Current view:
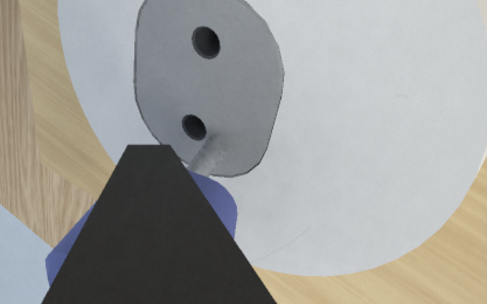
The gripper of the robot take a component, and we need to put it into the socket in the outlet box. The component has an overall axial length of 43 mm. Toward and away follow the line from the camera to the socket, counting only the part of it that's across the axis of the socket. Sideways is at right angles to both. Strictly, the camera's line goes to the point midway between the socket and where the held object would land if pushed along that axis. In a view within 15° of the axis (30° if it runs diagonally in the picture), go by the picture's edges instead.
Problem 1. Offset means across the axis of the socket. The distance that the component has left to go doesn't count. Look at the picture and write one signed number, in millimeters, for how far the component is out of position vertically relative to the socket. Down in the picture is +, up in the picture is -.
+15.6 mm
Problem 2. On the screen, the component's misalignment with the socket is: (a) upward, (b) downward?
(b) downward
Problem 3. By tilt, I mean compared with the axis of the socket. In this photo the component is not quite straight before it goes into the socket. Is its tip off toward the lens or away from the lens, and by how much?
Away from the lens, 5°
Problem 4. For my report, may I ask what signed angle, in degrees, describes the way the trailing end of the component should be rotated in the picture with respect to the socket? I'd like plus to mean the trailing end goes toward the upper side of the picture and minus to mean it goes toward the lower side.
+7°
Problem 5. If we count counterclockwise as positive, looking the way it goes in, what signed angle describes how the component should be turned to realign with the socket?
-5°
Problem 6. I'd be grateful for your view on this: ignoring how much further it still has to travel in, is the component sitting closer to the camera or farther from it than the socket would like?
farther
